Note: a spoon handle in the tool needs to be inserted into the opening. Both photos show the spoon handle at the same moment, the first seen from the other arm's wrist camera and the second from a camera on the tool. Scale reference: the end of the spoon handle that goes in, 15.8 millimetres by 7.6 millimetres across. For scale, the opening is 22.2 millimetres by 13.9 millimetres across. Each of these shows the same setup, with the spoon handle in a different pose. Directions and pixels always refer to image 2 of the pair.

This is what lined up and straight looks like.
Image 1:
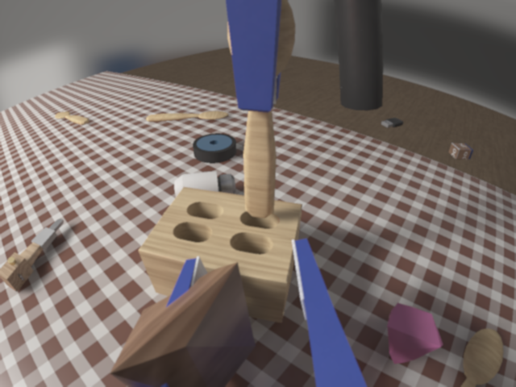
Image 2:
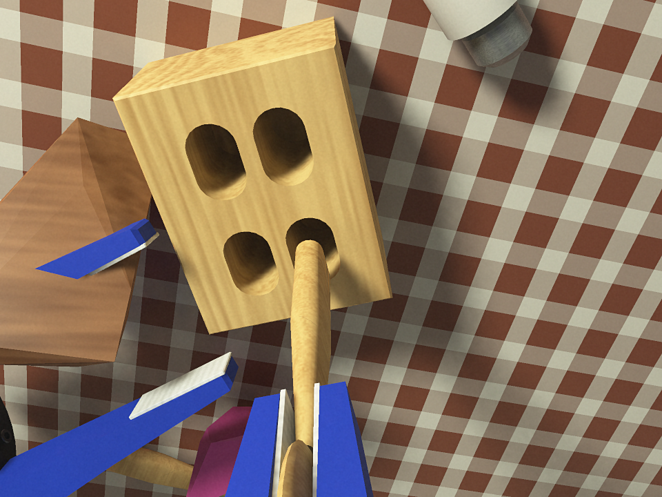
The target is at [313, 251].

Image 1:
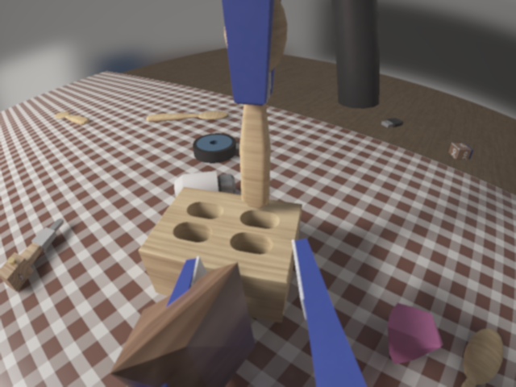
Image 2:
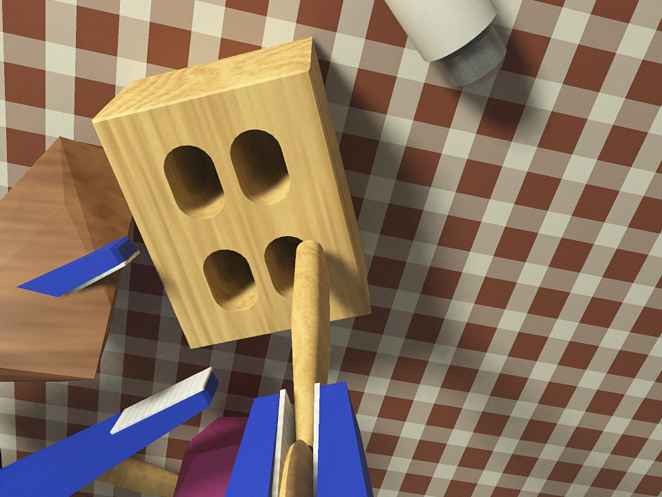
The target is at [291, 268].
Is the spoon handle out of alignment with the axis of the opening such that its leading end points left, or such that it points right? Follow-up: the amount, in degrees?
0°
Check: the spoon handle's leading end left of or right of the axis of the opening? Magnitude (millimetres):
right, 6 mm
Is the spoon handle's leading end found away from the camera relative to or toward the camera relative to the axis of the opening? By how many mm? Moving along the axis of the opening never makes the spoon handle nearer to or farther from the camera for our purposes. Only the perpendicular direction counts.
toward, 6 mm
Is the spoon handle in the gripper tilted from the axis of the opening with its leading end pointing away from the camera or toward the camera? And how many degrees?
0°

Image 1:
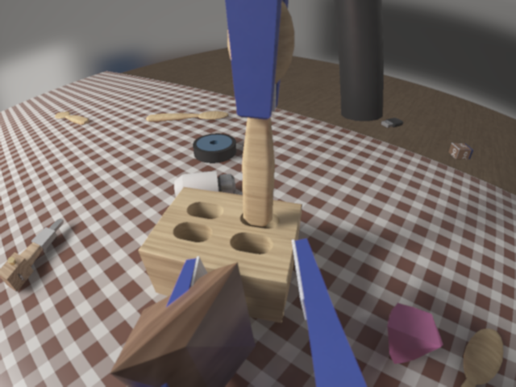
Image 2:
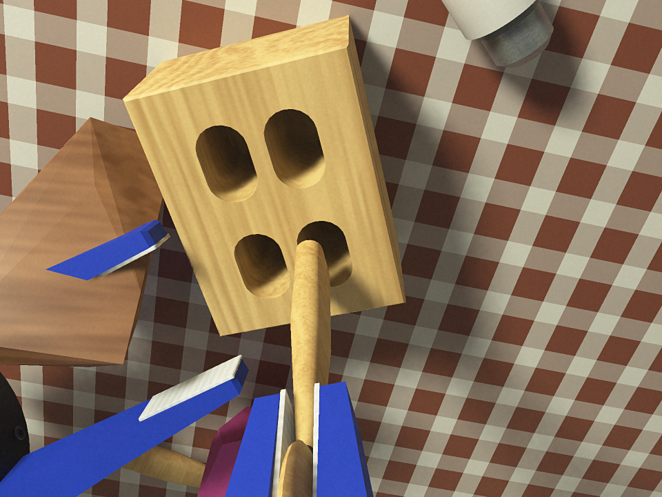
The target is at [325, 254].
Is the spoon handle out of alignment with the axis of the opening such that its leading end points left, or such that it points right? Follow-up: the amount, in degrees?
left, 2°
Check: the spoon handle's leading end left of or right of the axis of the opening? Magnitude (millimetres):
left, 3 mm
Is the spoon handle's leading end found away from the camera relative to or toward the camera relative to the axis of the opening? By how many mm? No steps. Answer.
away, 1 mm
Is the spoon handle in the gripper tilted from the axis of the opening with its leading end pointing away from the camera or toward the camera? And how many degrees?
away, 1°

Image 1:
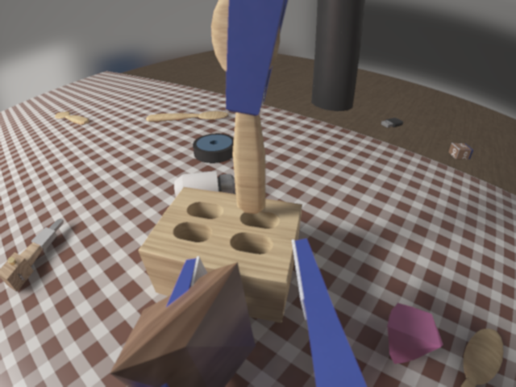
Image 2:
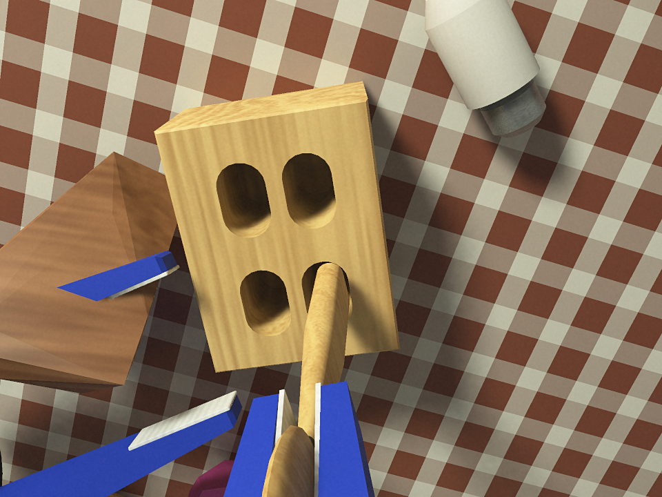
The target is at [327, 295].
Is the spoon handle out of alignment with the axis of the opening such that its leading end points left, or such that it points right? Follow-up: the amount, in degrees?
right, 3°
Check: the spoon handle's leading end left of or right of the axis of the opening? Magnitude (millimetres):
right, 2 mm
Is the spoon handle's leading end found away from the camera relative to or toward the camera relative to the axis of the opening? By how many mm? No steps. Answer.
toward, 6 mm
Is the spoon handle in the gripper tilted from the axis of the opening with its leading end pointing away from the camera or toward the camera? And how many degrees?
0°
